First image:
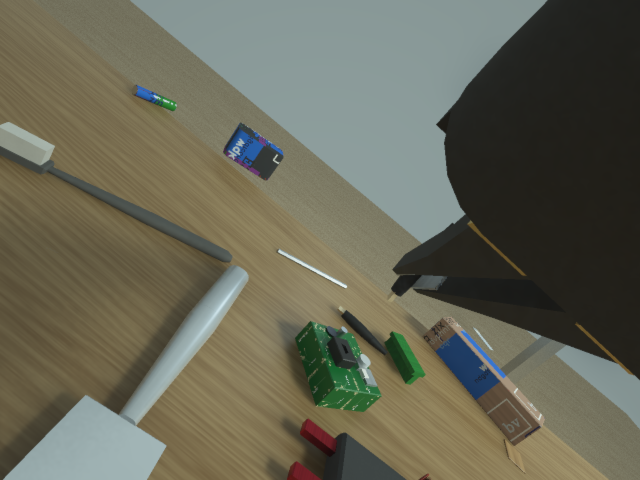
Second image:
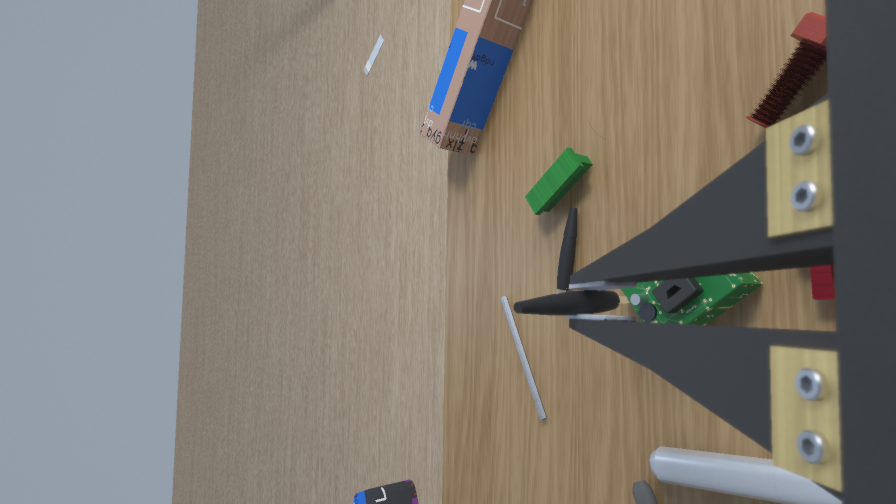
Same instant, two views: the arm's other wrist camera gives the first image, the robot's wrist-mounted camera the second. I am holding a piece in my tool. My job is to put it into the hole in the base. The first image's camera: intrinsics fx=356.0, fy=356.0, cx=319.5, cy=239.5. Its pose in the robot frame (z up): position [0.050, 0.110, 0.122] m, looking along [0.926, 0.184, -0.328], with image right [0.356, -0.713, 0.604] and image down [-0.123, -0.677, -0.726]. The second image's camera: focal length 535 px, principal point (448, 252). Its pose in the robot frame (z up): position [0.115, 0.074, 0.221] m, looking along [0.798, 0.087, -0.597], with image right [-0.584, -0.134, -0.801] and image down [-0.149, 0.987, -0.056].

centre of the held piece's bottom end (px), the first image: (389, 299)
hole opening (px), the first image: (345, 348)
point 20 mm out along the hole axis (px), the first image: (368, 325)
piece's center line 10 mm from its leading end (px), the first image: (402, 285)
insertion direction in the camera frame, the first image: [-0.60, 0.73, 0.33]
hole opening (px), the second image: (672, 291)
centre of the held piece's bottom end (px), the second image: (621, 299)
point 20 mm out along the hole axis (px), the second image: (643, 290)
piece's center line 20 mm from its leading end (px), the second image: (582, 302)
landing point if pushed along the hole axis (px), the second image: (684, 299)
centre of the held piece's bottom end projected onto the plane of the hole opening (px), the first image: (339, 350)
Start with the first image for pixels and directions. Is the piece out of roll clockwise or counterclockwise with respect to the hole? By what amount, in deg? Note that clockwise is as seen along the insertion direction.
clockwise, 36°
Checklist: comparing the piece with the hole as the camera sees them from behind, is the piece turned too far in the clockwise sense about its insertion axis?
Yes
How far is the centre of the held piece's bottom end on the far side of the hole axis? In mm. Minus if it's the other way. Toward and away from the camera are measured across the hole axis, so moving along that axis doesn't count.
-6
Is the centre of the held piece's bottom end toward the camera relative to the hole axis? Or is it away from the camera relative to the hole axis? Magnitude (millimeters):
toward, 6 mm
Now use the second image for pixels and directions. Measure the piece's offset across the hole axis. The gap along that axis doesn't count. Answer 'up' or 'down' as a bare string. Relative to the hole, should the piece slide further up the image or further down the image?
up
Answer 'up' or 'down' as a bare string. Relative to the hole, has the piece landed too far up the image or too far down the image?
down
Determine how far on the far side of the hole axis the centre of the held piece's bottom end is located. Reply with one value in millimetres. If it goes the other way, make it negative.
-5
